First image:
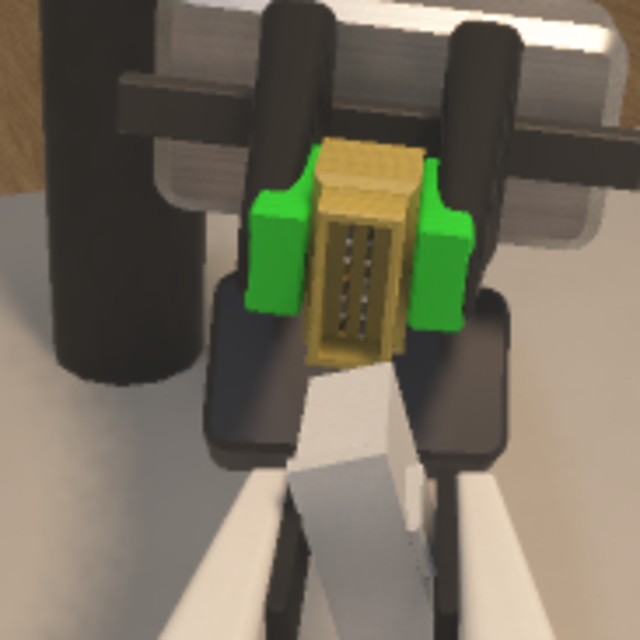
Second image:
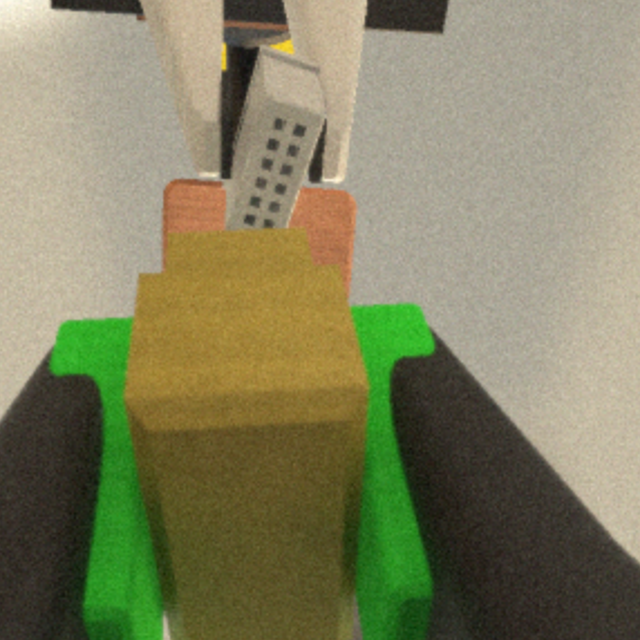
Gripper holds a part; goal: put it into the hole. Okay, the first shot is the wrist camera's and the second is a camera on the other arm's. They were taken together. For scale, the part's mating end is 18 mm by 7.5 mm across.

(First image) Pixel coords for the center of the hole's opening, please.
(354, 294)
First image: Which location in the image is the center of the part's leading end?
(375, 452)
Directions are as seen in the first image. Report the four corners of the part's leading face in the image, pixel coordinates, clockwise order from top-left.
(310, 376), (391, 359), (436, 523), (360, 538)
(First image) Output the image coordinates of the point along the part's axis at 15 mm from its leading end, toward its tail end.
(367, 549)
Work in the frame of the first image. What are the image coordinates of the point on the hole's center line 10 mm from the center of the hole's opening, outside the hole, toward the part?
(347, 330)
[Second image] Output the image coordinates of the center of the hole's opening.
(244, 341)
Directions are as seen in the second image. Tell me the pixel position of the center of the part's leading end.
(273, 176)
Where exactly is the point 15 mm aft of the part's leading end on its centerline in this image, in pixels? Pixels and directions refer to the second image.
(269, 131)
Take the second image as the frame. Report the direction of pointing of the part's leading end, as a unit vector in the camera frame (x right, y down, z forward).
[0.07, 0.68, -0.73]
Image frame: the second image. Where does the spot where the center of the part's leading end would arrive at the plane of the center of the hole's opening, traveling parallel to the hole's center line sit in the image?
(301, 361)
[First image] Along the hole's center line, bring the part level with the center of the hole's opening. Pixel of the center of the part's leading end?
(396, 280)
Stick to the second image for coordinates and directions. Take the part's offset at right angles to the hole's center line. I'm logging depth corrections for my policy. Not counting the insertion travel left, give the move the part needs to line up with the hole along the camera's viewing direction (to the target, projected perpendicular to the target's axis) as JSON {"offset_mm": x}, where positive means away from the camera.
{"offset_mm": -2.7}
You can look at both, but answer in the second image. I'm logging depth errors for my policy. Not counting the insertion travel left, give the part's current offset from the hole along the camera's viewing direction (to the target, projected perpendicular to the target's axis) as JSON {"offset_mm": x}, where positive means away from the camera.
{"offset_mm": 2.7}
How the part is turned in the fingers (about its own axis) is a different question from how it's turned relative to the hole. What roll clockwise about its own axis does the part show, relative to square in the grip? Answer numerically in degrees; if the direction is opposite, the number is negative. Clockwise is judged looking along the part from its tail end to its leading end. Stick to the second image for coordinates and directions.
-14
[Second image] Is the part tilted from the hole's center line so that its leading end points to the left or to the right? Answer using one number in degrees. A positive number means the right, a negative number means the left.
-1
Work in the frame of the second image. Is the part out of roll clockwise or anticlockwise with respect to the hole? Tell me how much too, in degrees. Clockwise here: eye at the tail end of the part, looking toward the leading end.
anticlockwise, 19°
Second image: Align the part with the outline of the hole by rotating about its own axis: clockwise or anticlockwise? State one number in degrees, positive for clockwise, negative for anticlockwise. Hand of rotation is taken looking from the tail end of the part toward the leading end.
+19
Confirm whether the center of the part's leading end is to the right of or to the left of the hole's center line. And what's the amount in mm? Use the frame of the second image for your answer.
right, 4.7 mm
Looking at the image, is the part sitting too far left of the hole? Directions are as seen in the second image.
No
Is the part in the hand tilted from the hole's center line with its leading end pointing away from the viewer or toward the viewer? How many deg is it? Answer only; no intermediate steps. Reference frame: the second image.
0°
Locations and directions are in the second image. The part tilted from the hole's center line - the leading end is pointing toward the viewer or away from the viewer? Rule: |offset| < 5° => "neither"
neither
